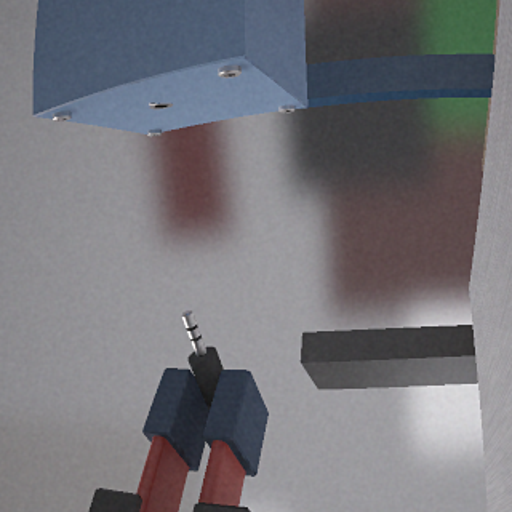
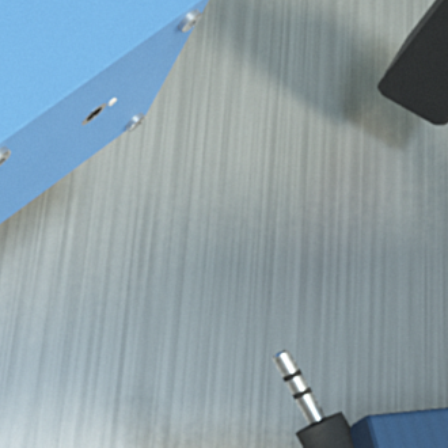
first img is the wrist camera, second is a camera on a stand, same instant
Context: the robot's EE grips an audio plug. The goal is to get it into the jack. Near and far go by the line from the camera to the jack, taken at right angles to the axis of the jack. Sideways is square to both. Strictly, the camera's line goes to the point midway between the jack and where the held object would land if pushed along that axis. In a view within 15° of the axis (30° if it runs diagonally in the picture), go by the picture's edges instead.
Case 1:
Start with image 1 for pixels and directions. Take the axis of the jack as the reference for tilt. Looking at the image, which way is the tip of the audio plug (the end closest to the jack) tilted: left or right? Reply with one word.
left
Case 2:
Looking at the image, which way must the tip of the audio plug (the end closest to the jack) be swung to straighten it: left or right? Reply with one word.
right
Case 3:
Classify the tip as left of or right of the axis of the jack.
Right
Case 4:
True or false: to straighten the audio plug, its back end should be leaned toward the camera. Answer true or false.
true
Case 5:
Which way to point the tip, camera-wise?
Away from the camera.
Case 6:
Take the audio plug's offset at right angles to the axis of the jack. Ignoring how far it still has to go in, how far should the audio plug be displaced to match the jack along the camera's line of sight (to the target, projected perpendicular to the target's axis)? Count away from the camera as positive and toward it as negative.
-5 mm
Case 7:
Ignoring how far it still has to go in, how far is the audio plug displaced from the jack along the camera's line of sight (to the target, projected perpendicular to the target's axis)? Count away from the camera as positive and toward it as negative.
+5 mm
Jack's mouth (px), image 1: [161, 106]
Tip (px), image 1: [186, 312]
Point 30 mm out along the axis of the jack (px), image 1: [168, 215]
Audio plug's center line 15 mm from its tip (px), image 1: [203, 357]
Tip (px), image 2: [279, 352]
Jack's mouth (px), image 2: [94, 114]
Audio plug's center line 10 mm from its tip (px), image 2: [307, 402]
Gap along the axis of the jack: 58 mm
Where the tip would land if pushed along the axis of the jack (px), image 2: [76, 125]
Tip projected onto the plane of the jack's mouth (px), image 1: [167, 109]
